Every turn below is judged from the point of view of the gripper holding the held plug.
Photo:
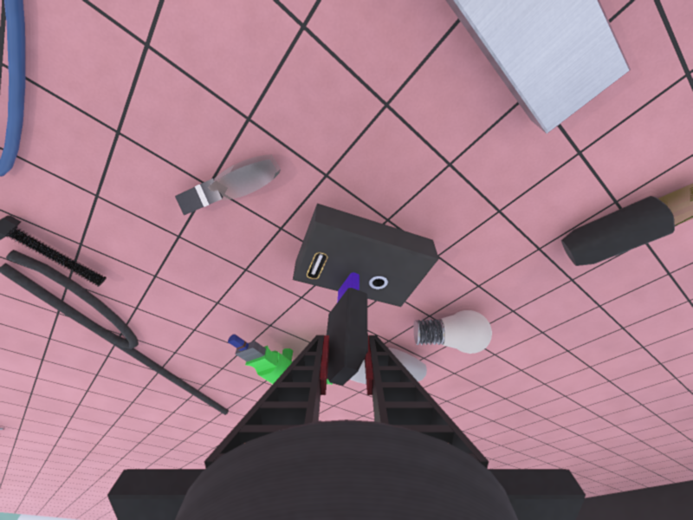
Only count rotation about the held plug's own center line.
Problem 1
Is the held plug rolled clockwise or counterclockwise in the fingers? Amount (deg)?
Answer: clockwise, 27°
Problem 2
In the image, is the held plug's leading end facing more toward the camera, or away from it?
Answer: away
